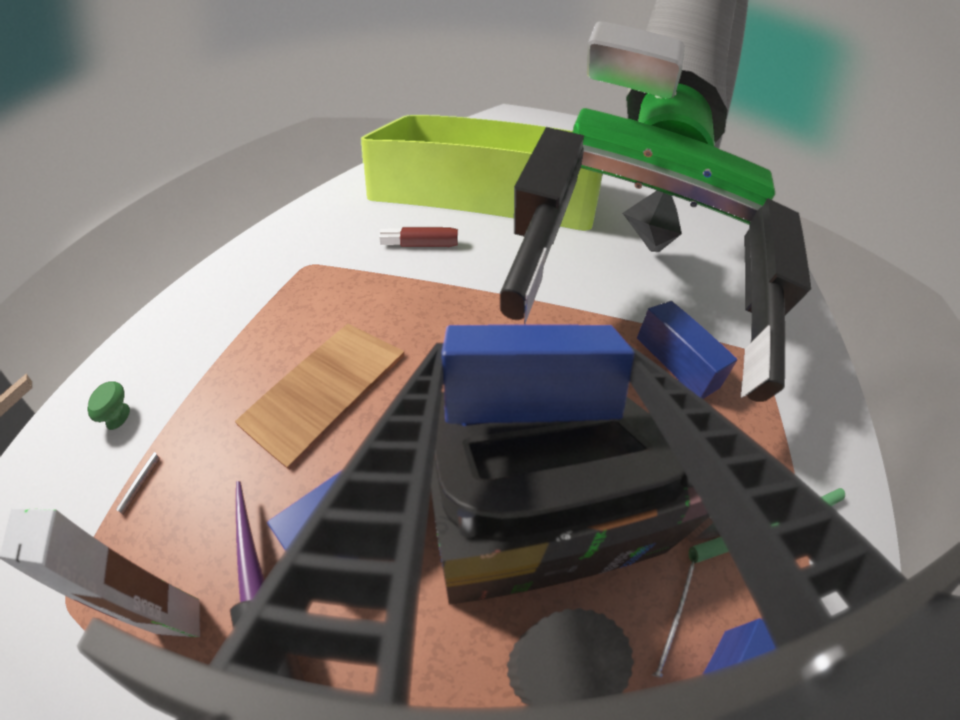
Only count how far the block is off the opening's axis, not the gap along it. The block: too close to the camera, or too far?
Too far
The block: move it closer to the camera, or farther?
Closer
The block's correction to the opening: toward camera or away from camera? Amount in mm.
Toward camera, 3.5 mm.
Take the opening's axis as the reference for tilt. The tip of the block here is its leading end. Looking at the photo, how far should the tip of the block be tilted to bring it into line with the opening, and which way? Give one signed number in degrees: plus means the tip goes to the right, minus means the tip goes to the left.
4°
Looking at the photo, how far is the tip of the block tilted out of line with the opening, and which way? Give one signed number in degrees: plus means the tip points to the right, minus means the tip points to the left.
-4°
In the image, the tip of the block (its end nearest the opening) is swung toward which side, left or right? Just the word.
left
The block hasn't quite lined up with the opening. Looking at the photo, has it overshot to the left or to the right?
It has overshot to the left.
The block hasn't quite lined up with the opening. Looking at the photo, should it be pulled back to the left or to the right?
It should be pulled back to the right.
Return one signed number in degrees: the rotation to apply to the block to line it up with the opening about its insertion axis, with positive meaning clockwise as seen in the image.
-10
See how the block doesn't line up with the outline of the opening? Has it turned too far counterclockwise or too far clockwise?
clockwise
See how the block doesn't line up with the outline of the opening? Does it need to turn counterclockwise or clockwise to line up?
counterclockwise
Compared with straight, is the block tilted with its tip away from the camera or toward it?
It's tilted with its tip away from the camera.
